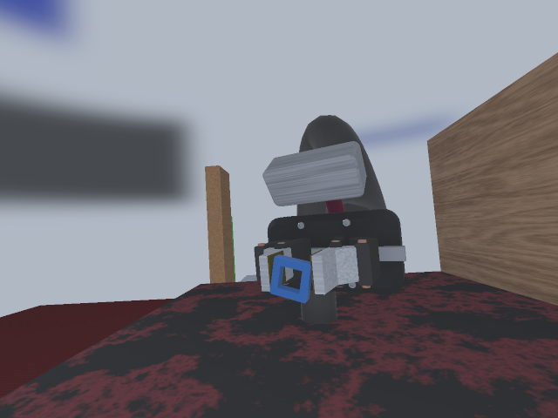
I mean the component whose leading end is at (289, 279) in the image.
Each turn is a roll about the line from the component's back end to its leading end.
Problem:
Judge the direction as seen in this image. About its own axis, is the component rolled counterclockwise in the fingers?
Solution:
no
